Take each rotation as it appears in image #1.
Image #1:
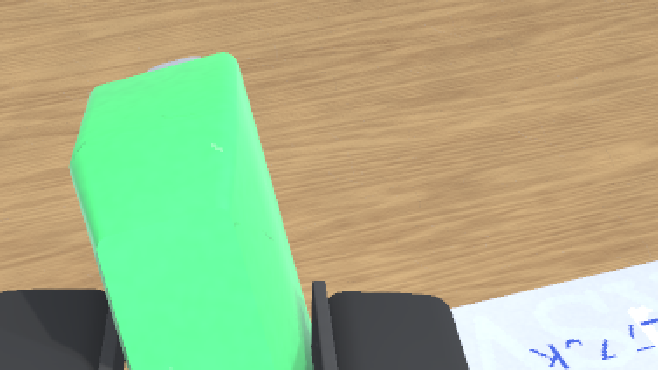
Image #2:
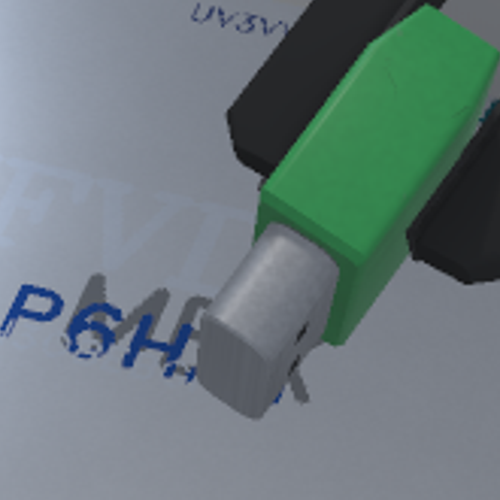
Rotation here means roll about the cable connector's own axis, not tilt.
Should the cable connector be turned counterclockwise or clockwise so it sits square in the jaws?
Clockwise
